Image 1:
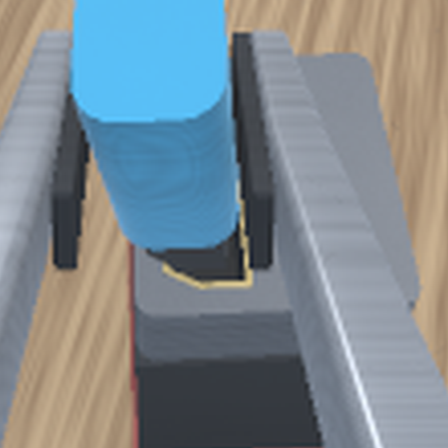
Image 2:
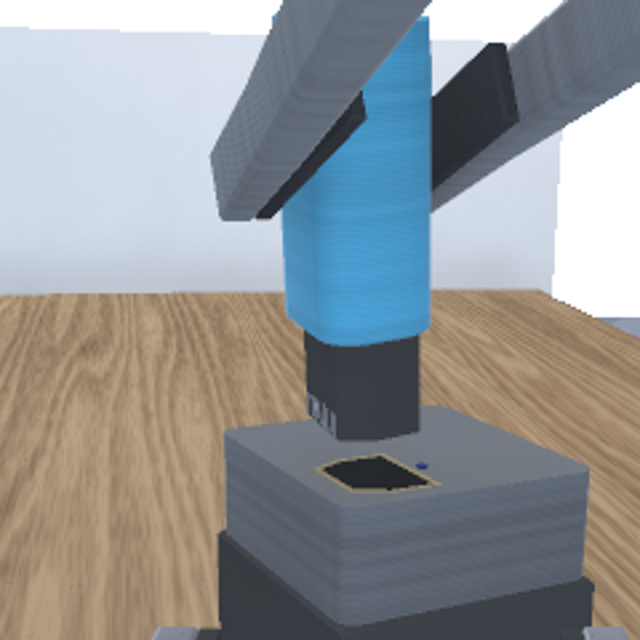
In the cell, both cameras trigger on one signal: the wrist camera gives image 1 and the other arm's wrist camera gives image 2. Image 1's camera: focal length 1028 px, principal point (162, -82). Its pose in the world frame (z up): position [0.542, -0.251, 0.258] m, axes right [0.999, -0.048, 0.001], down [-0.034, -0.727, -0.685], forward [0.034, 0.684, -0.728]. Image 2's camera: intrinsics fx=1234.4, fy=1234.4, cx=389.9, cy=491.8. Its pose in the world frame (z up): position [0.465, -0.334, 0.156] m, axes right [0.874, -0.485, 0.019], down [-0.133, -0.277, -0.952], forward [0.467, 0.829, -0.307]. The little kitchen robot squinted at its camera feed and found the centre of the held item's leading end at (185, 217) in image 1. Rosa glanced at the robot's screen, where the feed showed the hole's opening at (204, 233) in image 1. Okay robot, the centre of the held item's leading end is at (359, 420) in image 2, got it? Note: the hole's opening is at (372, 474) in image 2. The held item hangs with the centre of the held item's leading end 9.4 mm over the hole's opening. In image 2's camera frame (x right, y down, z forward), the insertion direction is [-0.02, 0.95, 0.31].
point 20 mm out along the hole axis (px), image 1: (208, 171)
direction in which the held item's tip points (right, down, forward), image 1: [0.09, 0.59, 0.80]
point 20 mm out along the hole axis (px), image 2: (374, 346)
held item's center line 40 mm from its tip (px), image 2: (353, 149)
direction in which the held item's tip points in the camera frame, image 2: [0.01, 0.89, 0.45]
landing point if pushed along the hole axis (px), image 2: (358, 480)
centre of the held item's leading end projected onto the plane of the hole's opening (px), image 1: (184, 244)
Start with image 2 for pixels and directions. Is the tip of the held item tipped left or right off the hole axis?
right
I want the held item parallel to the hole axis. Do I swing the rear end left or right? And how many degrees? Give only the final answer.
right, 2°
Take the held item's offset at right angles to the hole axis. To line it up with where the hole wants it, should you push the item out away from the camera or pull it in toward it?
Push out
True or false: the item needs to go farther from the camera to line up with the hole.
True
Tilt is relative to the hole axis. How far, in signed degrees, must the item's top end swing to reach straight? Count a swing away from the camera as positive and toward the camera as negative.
+9°
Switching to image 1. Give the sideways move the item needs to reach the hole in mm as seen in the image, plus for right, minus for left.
+3.1 mm
